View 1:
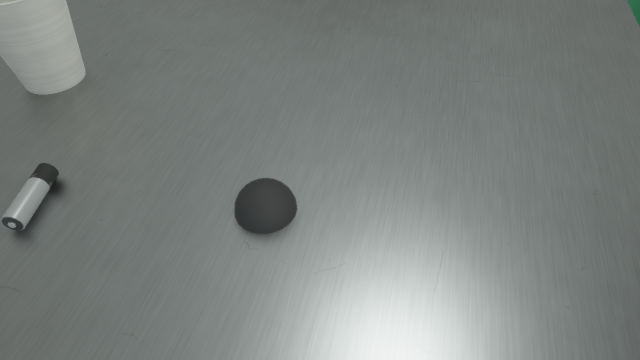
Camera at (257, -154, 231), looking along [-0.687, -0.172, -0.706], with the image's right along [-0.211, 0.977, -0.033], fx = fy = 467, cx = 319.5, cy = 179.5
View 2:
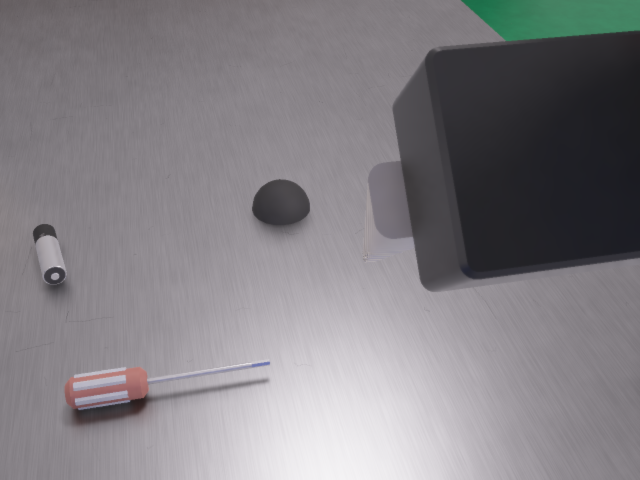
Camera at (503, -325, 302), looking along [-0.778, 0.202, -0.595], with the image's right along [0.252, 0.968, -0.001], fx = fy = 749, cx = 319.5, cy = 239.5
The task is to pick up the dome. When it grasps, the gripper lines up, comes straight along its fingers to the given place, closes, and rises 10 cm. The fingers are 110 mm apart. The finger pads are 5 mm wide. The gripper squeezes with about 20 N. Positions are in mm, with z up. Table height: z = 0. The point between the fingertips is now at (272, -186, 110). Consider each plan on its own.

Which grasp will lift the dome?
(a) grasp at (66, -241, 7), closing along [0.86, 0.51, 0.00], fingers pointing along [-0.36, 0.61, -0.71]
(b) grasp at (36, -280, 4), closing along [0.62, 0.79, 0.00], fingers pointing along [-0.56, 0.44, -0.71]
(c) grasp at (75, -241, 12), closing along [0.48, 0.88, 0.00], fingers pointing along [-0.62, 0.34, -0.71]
(a)
